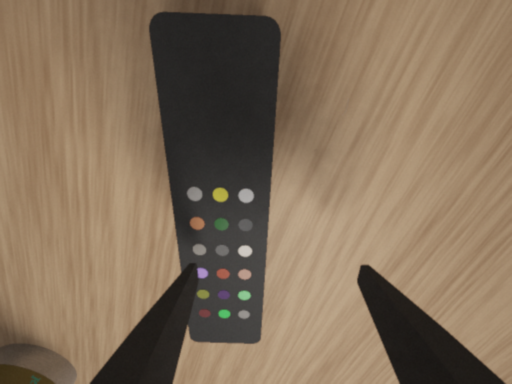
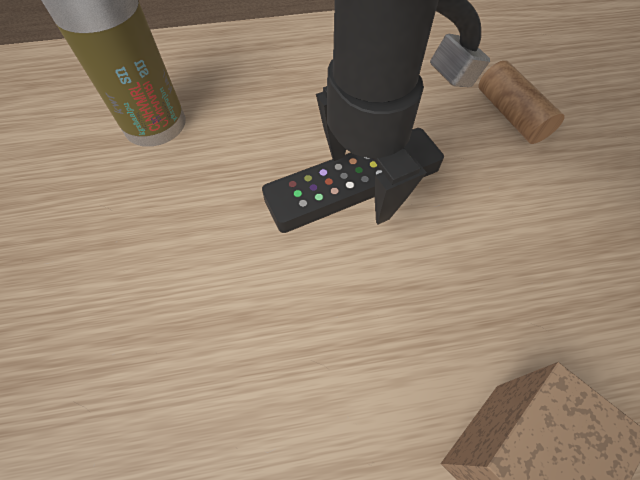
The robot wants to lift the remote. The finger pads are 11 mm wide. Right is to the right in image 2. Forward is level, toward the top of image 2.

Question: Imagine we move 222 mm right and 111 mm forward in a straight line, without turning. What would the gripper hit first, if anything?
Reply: The rod
